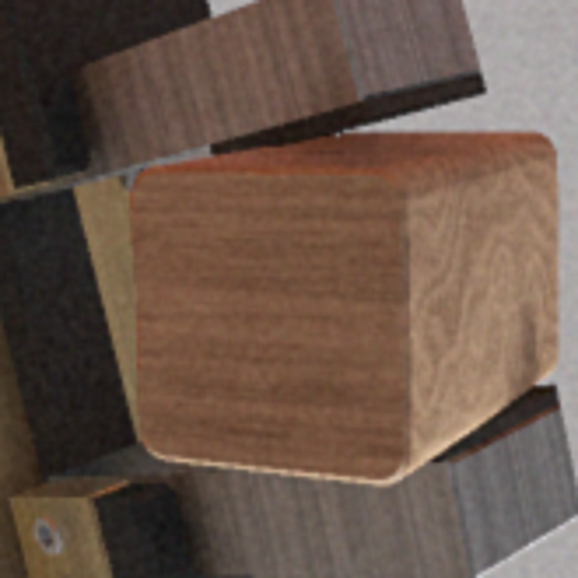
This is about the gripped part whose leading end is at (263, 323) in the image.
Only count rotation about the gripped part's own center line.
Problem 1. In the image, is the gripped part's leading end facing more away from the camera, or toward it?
Toward
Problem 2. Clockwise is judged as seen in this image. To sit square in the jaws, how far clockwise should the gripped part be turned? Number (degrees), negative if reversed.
-12.9
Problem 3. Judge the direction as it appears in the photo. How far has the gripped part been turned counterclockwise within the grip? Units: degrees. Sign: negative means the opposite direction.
-12.9
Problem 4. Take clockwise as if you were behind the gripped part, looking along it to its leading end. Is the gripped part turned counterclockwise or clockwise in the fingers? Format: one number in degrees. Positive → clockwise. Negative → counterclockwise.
-12.9
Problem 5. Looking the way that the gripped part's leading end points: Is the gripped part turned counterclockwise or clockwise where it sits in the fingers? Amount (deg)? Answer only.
Counterclockwise, 12.9 degrees
